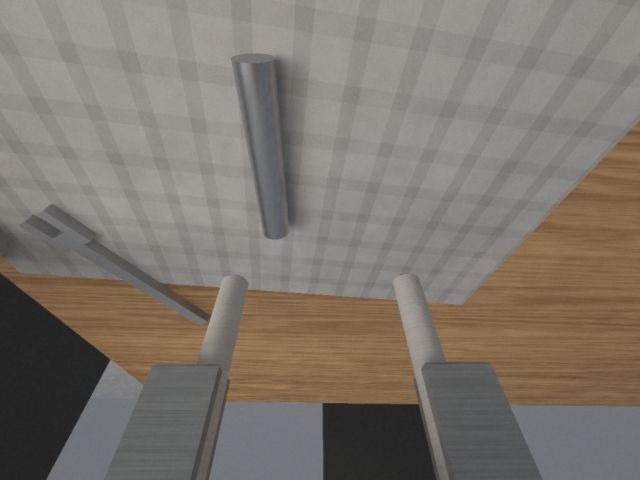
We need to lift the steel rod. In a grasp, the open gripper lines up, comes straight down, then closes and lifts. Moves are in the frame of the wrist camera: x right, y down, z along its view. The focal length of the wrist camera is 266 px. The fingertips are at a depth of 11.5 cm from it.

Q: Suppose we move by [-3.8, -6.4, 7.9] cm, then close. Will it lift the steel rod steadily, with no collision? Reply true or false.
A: false

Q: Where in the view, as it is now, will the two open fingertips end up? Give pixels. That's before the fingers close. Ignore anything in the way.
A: [226, 175] and [310, 175]

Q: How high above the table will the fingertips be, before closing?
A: 1.9 cm

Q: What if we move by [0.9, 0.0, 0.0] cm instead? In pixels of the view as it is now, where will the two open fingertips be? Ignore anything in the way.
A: [268, 279] and [411, 278]

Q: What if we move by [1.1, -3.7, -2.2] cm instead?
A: [263, 182] and [440, 181]

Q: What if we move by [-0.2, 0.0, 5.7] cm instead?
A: [268, 266] and [364, 265]
